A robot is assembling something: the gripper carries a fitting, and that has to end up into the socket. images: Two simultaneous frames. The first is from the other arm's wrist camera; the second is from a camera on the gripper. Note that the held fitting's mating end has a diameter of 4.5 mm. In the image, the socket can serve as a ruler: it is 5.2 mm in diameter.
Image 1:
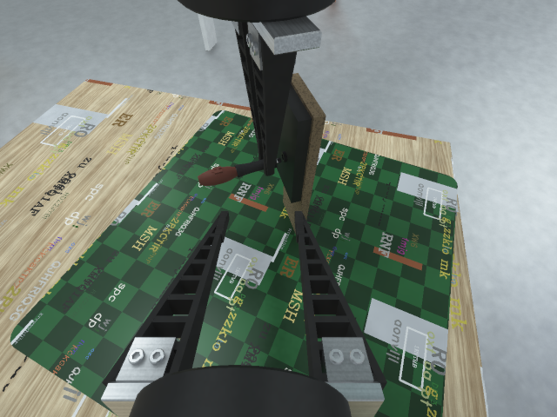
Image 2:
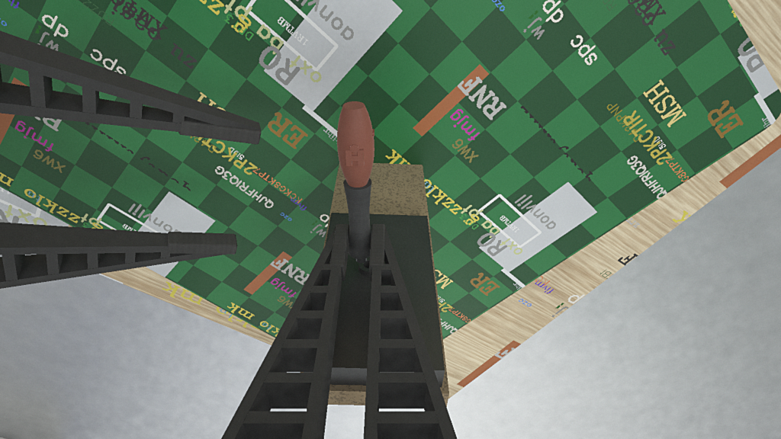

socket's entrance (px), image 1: (282, 157)
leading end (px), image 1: (280, 160)
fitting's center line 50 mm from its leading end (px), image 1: (222, 174)
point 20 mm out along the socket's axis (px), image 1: (260, 162)
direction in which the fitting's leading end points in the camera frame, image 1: [0.94, -0.28, 0.19]
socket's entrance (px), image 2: (369, 264)
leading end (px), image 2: (361, 259)
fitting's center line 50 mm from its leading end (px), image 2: (356, 155)
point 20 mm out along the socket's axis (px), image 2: (370, 227)
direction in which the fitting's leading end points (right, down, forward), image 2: [0.00, 0.81, 0.58]
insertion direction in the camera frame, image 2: [-0.04, 0.81, 0.58]
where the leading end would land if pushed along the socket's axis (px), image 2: (361, 265)
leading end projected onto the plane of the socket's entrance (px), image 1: (283, 159)
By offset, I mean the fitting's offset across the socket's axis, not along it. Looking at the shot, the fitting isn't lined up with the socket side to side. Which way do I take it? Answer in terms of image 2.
Right
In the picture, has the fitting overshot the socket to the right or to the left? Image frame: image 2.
It has overshot to the left.
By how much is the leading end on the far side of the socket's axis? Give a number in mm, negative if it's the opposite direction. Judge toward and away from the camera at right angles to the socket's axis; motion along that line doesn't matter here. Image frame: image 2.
-1
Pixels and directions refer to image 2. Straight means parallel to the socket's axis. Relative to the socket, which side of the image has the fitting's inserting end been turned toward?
Right
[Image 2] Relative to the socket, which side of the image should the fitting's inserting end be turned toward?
Left
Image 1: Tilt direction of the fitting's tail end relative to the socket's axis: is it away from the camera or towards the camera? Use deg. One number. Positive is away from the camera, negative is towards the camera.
-2
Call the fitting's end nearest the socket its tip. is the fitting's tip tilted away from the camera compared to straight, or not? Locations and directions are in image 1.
yes
